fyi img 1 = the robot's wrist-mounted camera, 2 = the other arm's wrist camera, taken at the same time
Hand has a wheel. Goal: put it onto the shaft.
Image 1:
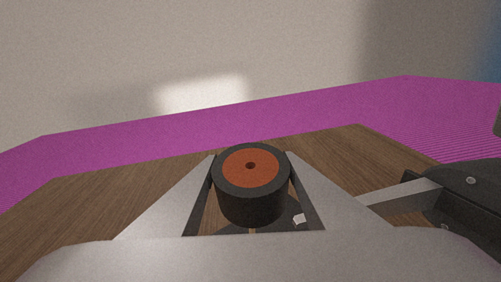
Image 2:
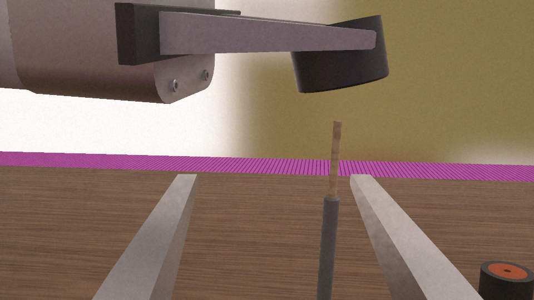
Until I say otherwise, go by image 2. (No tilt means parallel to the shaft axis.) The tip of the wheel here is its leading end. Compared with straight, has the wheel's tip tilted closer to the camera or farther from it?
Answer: Closer to the camera.
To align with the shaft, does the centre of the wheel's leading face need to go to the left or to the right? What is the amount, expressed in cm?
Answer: 0.07 cm left
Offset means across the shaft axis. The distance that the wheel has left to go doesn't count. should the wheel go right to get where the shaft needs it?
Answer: no
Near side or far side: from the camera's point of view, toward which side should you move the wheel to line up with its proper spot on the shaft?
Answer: Far side
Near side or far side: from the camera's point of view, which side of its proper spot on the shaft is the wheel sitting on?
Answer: Near side
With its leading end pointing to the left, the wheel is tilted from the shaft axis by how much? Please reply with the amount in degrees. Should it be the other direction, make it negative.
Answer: -13.9
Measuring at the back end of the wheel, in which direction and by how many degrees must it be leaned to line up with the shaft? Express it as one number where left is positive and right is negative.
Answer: -13.9°
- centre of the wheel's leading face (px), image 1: (252, 196)
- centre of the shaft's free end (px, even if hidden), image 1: (251, 219)
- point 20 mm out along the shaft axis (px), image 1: (250, 189)
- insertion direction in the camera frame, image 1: [0.04, 0.93, 0.37]
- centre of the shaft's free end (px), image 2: (338, 120)
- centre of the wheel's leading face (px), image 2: (342, 83)
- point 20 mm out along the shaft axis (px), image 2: (342, 69)
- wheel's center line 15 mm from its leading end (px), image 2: (336, 44)
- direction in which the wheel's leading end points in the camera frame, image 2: [0.20, 0.96, 0.21]
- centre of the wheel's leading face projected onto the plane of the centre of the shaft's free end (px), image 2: (339, 121)
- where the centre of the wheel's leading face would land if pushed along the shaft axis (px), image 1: (253, 218)
